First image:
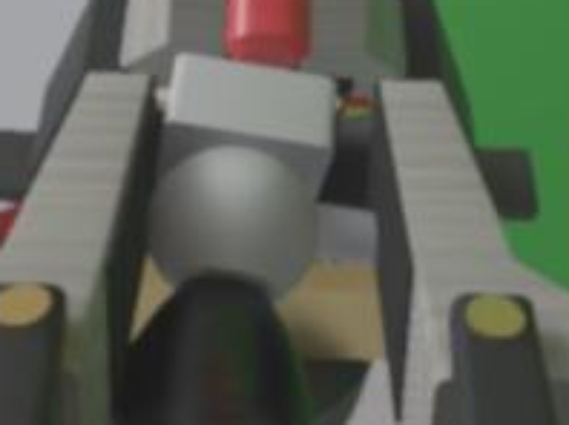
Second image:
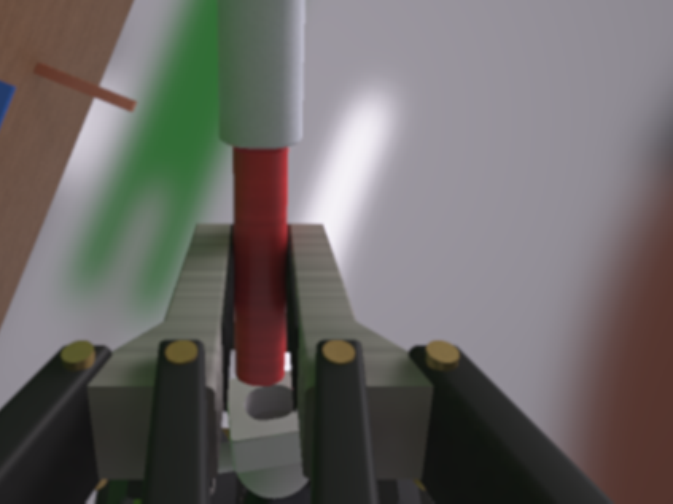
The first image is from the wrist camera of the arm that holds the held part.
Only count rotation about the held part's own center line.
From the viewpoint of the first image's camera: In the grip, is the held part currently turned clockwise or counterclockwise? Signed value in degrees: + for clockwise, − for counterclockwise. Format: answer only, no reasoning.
8
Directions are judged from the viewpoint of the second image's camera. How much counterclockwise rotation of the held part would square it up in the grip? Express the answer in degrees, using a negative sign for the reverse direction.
-8
